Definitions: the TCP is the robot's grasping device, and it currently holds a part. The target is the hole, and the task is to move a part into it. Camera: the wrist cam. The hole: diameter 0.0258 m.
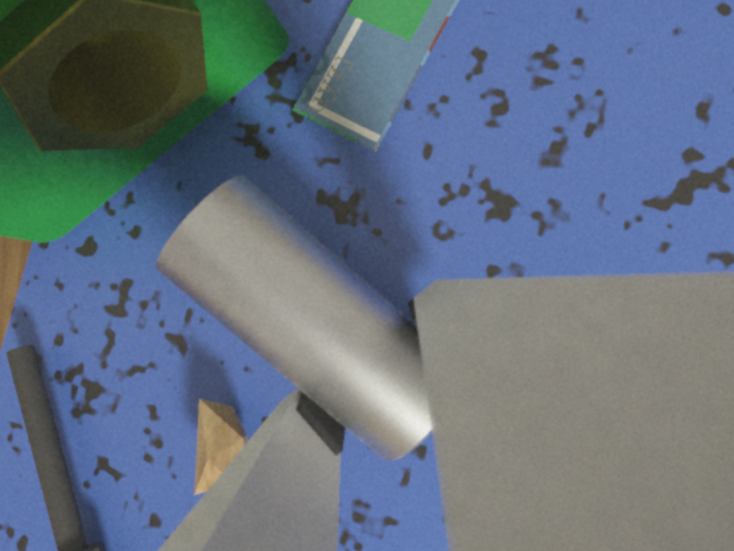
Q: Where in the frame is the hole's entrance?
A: (119, 85)
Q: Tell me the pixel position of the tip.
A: (203, 223)
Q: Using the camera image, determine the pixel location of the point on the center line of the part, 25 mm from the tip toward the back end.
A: (299, 305)
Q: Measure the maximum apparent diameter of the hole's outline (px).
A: 137
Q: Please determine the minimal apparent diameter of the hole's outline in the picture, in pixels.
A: 96
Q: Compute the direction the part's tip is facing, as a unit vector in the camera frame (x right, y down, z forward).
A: [-0.75, -0.65, -0.07]
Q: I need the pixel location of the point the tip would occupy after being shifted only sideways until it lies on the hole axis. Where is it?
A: (198, 204)
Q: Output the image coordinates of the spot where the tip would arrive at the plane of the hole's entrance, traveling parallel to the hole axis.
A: (128, 110)
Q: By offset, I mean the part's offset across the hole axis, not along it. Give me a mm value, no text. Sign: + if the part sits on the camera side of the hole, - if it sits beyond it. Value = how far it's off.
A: -8
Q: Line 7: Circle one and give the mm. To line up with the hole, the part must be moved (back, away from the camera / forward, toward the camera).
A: Forward, toward the camera, 8 mm
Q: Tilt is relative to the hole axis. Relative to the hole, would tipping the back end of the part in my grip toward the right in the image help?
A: No
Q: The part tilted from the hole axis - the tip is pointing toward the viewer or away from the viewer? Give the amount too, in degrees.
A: 12 degrees toward
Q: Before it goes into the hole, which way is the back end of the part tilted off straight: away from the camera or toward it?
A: The back end is tilted 12° away from the camera.
